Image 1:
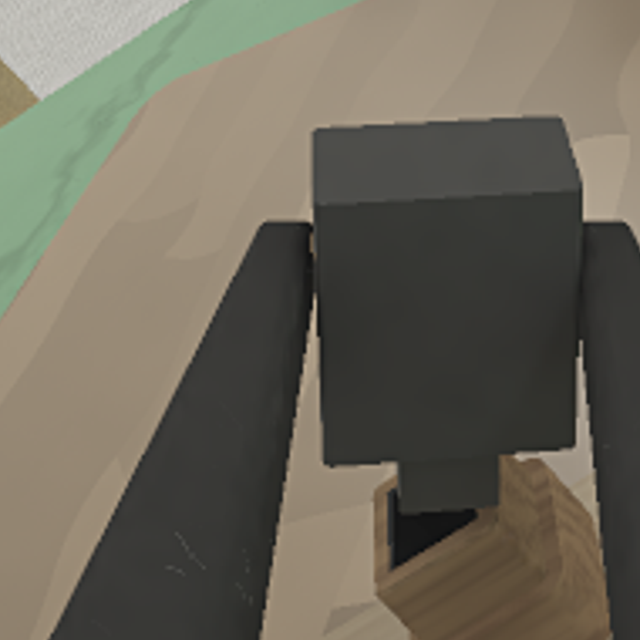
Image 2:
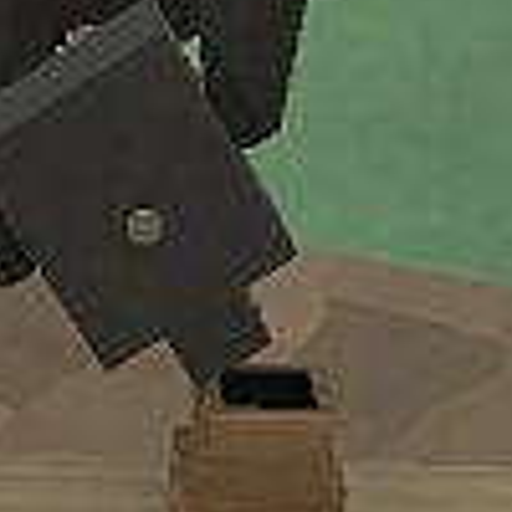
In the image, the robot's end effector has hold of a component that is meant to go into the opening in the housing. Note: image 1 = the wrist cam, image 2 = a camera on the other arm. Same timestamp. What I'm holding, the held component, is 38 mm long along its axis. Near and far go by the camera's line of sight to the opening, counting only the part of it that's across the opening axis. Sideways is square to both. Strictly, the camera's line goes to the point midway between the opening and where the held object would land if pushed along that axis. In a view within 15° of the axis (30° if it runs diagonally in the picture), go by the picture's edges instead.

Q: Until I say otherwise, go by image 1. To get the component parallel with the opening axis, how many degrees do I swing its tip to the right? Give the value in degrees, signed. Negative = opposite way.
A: 31

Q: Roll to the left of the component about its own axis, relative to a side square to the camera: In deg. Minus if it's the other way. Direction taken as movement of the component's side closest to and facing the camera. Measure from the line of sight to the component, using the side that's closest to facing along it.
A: -5

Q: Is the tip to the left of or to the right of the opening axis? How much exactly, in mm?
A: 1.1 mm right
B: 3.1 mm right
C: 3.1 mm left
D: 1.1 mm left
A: B

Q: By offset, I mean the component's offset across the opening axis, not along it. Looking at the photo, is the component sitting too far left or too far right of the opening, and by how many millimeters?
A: Too far right, 3.1 mm

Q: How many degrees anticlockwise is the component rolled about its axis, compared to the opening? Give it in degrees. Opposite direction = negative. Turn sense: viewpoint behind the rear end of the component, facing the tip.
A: 2

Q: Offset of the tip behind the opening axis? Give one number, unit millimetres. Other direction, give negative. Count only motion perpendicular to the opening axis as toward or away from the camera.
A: -3.9

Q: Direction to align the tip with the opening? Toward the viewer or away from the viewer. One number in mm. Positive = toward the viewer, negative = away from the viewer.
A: -3.9
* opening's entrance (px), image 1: [430, 504]
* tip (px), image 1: [445, 476]
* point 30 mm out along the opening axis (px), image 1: [257, 320]
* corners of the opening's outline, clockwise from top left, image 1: [389, 493], [467, 444], [474, 517], [392, 568]
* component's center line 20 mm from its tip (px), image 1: [444, 314]
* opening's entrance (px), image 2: [266, 388]
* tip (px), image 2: [229, 349]
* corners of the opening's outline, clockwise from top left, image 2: [217, 368], [305, 371], [316, 408], [226, 405]
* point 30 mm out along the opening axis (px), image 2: [294, 134]
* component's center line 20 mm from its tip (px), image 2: [142, 209]
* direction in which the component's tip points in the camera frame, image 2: [0.53, 0.68, 0.51]
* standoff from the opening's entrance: 3.8 mm
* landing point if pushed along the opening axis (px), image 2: [226, 379]
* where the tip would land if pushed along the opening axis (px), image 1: [466, 498]

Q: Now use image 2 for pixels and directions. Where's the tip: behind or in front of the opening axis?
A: behind

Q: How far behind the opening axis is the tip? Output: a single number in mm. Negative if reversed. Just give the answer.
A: 1.4
